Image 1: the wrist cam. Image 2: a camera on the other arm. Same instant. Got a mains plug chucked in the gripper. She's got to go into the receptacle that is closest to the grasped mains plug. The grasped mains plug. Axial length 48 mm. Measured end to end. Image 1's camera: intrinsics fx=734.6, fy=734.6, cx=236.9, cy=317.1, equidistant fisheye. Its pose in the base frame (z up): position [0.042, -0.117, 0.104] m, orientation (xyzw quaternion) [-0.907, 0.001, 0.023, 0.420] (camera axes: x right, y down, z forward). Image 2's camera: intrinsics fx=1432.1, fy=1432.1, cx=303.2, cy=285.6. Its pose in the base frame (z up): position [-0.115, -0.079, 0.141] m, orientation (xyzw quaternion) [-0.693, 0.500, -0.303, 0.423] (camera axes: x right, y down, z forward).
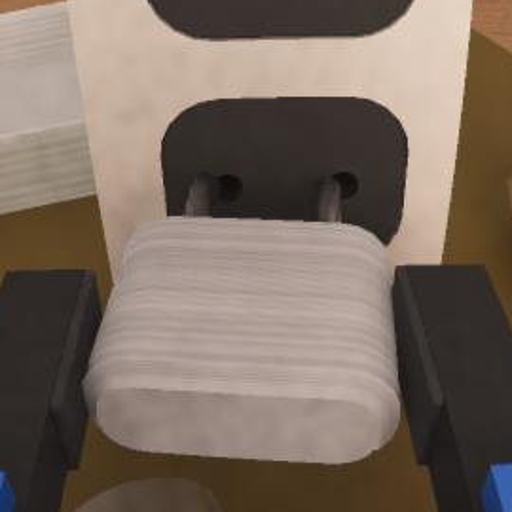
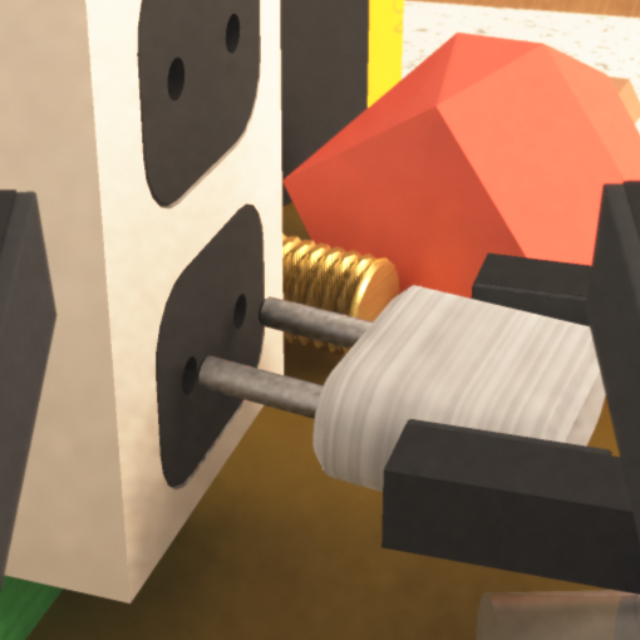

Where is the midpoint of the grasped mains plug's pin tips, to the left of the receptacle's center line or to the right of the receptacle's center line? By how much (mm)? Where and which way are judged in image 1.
Left, 3 mm

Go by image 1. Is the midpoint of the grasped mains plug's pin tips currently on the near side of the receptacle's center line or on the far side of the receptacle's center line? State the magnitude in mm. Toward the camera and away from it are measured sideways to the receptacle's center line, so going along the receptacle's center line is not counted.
Near side, 3 mm

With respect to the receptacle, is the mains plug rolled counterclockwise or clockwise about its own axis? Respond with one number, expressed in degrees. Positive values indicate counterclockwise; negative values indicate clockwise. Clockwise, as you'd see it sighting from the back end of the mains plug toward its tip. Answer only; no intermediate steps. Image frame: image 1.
-1

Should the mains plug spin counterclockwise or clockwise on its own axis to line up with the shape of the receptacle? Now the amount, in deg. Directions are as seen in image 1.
Counterclockwise, 1°

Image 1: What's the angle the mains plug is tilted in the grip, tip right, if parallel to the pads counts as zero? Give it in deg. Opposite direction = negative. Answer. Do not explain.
6

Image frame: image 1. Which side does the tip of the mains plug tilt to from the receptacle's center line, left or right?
Right

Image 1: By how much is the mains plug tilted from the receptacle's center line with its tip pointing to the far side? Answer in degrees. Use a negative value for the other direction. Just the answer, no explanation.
-3
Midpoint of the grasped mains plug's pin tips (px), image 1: (266, 184)
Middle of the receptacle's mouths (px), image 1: (285, 186)
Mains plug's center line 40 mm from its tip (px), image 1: (243, 373)
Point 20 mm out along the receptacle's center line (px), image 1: (290, 257)
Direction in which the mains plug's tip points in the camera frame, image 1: [0.10, -0.69, 0.72]
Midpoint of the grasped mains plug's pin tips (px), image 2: (234, 339)
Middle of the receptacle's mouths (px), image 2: (215, 342)
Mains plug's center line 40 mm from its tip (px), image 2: (519, 414)
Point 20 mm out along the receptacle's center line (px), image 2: (353, 365)
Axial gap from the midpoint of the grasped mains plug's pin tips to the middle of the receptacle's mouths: 4 mm
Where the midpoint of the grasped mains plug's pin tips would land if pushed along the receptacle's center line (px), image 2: (206, 335)
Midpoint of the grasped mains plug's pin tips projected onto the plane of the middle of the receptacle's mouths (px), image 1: (265, 172)
